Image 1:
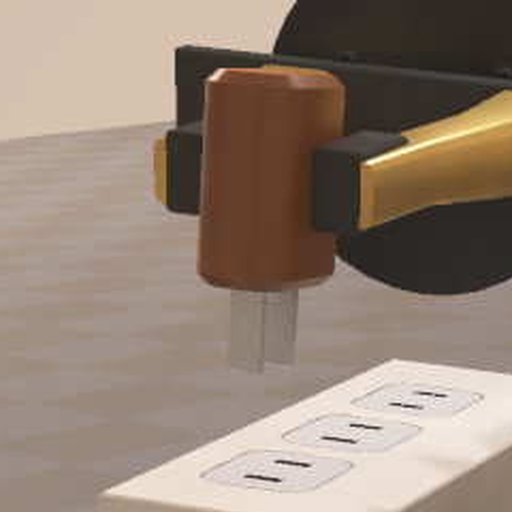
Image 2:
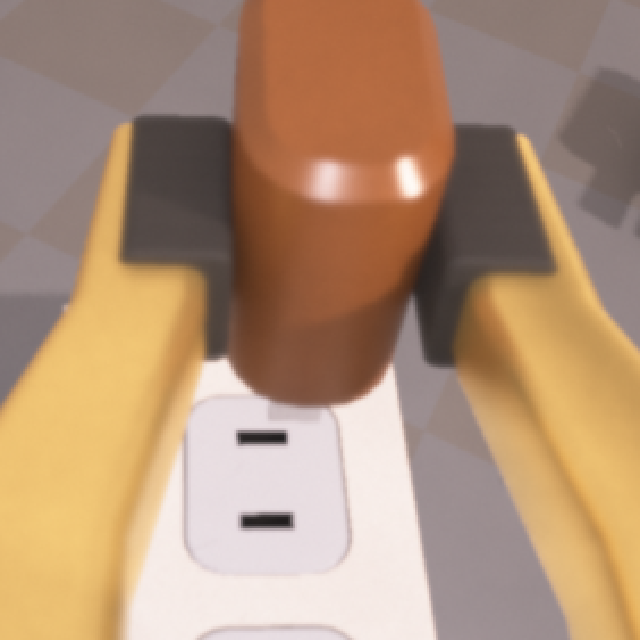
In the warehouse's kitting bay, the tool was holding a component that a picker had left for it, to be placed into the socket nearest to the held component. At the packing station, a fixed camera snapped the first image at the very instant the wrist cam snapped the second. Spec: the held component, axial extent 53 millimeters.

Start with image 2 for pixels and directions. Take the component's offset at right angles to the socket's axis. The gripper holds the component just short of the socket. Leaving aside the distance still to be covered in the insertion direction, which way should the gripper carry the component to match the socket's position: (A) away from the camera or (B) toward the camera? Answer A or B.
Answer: B

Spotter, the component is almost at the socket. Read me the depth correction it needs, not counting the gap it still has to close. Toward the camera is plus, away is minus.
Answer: +4.0 mm

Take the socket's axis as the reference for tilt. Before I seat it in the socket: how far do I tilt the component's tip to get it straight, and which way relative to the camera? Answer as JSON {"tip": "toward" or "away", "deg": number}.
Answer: {"tip": "toward", "deg": 4.1}

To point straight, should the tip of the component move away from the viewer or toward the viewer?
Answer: toward

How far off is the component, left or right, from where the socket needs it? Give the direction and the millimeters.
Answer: 1.7 mm right

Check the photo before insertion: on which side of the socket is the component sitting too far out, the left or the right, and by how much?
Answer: The right, 1.7 mm

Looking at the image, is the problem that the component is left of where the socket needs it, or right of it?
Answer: It's right of it.
